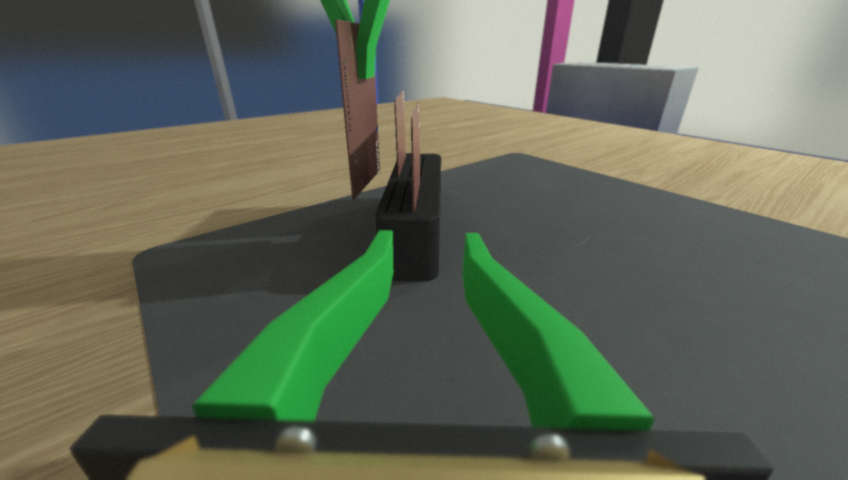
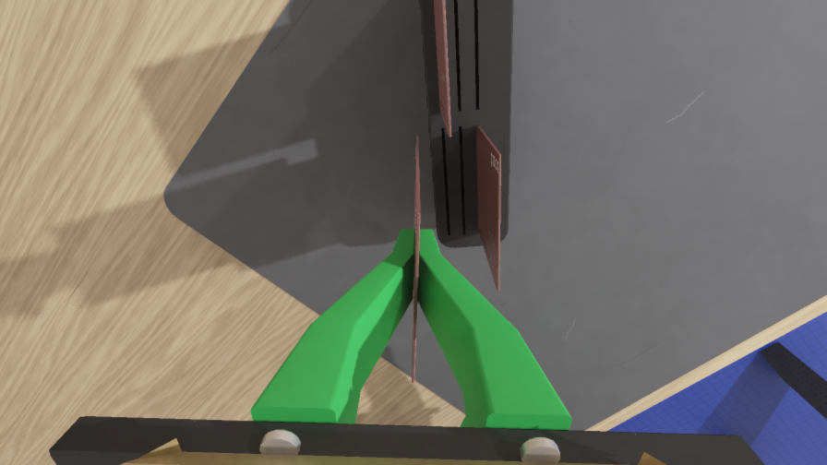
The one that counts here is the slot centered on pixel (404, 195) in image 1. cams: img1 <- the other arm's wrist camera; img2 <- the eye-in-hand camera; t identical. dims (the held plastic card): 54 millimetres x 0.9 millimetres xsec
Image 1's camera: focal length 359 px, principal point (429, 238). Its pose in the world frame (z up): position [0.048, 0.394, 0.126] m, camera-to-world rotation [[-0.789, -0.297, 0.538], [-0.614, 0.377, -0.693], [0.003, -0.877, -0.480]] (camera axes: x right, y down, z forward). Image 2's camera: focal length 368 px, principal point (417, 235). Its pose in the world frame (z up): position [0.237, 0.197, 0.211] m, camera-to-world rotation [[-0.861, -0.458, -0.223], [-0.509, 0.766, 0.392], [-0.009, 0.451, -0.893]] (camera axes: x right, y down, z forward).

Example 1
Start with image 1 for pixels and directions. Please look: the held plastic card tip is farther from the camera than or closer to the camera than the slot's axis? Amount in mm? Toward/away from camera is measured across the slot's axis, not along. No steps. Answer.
Farther, 3 mm
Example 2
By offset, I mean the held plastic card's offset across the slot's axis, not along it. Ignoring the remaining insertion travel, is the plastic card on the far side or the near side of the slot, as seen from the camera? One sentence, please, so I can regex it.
It is on the far side.
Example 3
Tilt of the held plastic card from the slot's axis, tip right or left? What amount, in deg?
Left, 1°
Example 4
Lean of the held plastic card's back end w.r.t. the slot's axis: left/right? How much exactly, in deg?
Right, 1°
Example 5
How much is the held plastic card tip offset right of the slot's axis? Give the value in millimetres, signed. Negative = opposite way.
-22
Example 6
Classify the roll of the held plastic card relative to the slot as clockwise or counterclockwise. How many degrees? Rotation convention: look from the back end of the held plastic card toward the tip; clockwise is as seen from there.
Clockwise, 7°
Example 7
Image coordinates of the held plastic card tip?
(367, 184)
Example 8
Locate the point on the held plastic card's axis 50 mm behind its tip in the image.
(361, 98)
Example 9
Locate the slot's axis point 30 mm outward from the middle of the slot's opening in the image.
(402, 147)
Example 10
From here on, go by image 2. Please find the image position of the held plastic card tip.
(415, 193)
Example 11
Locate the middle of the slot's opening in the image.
(462, 184)
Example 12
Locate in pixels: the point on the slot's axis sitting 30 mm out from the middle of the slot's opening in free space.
(469, 207)
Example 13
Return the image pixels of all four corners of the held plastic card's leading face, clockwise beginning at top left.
(416, 138), (418, 138), (415, 242), (413, 242)
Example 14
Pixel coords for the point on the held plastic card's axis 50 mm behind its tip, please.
(415, 243)
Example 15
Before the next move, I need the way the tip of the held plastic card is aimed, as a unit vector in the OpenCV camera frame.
[0.00, -0.45, 0.89]
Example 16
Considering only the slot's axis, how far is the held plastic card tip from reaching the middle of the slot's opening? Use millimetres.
7 mm
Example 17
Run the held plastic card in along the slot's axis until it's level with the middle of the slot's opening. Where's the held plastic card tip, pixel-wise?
(415, 188)
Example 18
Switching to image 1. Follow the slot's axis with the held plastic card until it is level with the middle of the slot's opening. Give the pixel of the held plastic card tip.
(368, 194)
